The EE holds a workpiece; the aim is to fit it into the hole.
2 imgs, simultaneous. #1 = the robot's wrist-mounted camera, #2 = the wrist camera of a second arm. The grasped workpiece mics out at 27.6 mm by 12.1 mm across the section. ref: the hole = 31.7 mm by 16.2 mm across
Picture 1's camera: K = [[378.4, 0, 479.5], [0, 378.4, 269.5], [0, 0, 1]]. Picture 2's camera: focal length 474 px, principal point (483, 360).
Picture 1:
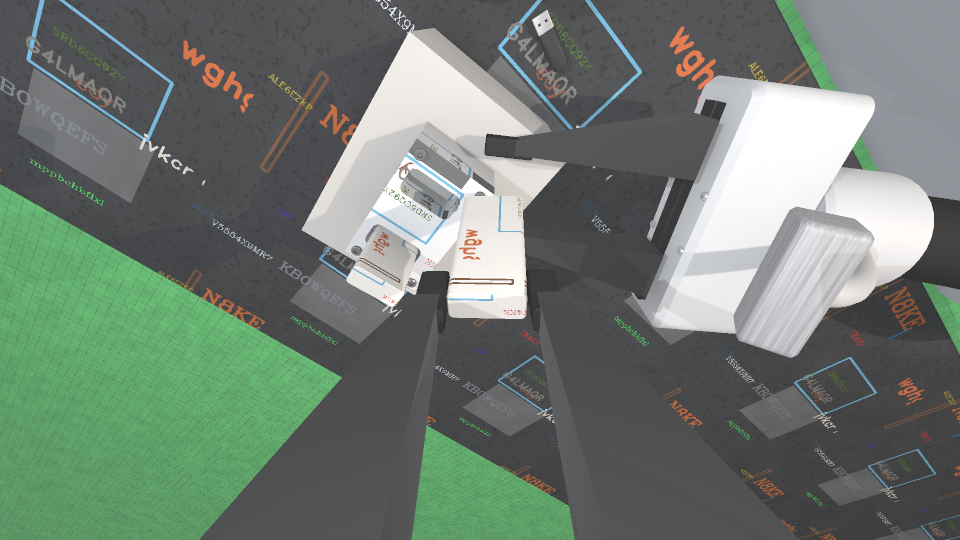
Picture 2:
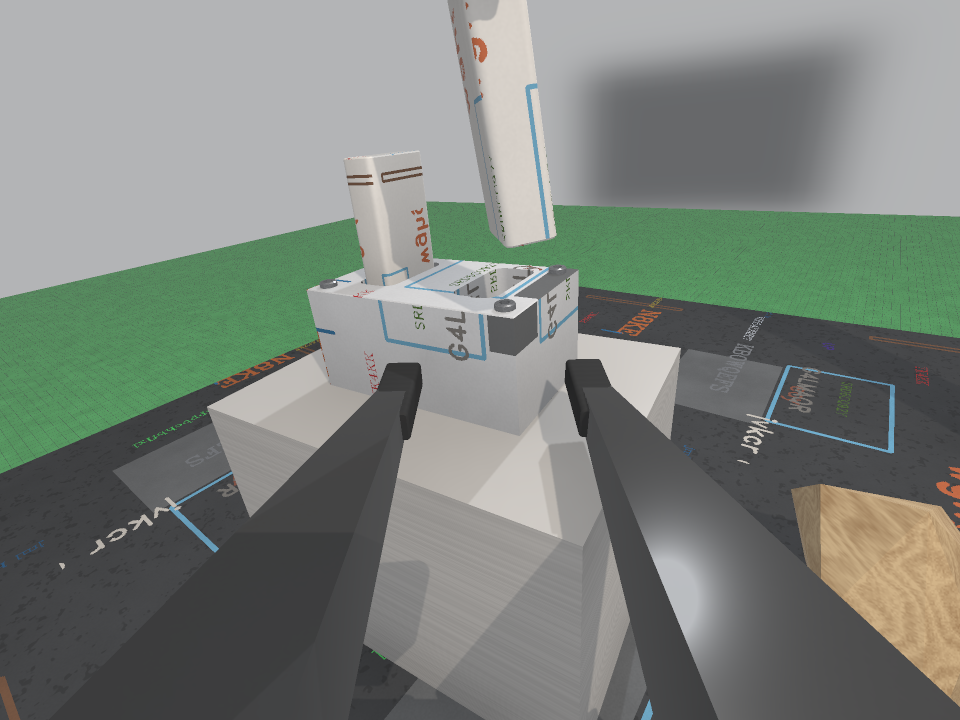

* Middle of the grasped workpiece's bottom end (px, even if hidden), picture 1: (493, 206)
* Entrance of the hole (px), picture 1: (430, 195)
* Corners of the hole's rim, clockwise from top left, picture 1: (413, 165), (463, 200), (446, 222), (397, 189)
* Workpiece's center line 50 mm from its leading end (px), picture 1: (488, 273)
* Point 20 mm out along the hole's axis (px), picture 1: (424, 210)
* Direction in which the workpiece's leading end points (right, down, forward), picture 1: [0.06, -0.64, 0.77]
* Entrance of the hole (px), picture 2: (495, 281)
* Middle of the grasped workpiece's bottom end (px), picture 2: (520, 234)
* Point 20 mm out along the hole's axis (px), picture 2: (491, 220)
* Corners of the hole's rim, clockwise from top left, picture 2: (448, 293), (497, 267), (537, 270), (493, 299)
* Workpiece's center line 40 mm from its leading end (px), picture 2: (490, 47)
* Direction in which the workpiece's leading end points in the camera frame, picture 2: [0.19, 0.89, 0.42]
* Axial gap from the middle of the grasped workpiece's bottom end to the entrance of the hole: 21.6 mm
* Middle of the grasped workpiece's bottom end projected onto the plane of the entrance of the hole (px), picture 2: (523, 315)
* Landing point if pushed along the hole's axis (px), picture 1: (493, 189)
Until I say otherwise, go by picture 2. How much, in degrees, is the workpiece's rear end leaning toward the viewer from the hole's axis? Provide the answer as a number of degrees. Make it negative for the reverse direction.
-1
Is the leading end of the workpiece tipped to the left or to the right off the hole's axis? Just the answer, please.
Right
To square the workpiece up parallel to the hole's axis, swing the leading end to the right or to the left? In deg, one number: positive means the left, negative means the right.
7
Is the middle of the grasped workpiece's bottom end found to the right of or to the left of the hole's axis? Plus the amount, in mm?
Right, 7.8 mm
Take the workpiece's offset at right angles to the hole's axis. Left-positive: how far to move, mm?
7.8 mm
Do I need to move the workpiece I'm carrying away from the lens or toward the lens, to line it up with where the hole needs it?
I need to move it away from the lens.
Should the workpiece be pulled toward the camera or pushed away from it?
pushed
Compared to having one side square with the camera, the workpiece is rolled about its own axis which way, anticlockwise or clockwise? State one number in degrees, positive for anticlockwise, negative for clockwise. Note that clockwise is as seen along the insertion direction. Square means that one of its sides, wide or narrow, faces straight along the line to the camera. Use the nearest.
10
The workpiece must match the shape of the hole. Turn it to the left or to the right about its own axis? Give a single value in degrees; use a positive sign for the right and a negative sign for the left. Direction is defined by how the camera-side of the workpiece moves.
-38
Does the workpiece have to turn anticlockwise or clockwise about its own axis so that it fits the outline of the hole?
Clockwise
